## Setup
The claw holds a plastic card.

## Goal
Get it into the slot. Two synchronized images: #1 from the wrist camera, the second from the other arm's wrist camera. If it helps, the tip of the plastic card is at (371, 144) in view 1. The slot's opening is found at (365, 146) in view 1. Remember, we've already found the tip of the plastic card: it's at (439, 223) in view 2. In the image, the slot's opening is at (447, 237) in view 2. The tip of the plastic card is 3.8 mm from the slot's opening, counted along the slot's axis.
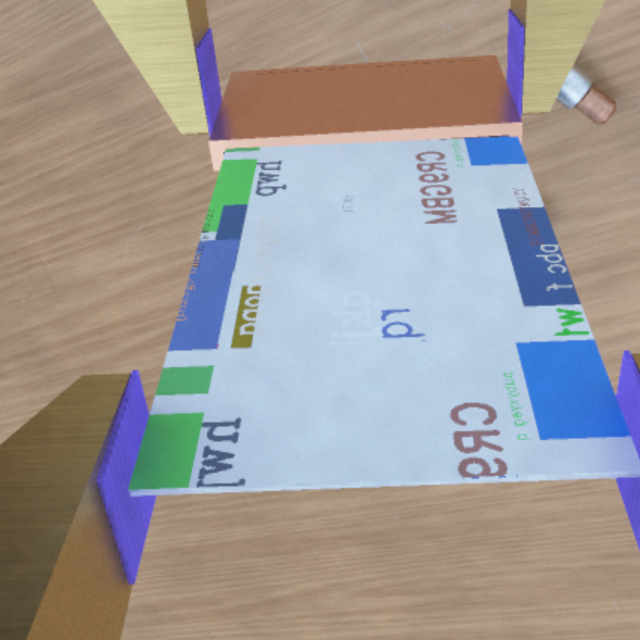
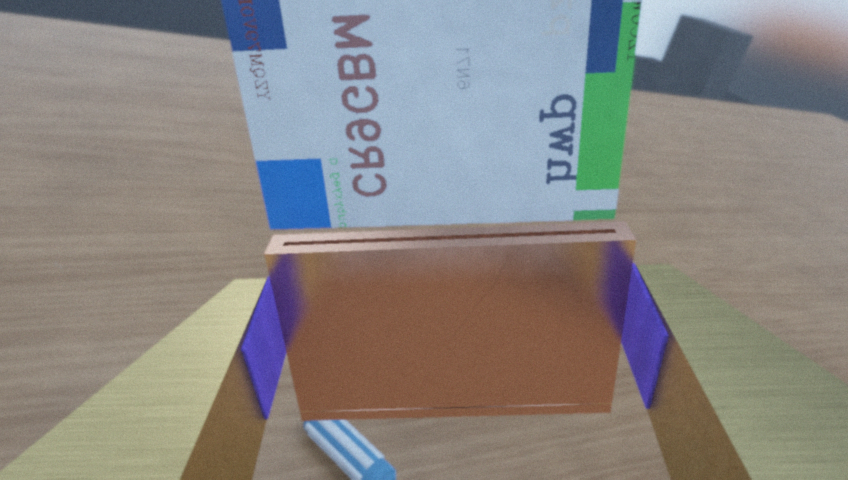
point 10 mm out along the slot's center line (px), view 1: (366, 169)
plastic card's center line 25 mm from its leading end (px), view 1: (374, 208)
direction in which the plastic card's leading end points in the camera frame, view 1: [-0.01, -0.58, 0.81]
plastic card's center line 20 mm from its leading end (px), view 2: (433, 98)
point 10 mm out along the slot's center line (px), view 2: (445, 181)
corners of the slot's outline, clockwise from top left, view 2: (289, 241), (608, 229), (610, 233), (288, 245)
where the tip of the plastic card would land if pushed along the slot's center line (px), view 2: (440, 244)
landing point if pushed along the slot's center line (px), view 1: (371, 135)

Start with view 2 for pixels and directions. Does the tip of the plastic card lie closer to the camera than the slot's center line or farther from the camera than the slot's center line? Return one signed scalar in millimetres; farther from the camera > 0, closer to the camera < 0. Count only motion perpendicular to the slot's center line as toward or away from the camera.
-2.2

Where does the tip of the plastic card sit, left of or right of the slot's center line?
left

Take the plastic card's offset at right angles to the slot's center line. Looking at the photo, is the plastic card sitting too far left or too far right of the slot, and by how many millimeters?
Too far left, 1.2 mm

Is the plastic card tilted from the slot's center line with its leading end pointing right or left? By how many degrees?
0 degrees

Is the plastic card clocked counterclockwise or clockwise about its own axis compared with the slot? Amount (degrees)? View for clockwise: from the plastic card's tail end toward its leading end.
1 degree clockwise
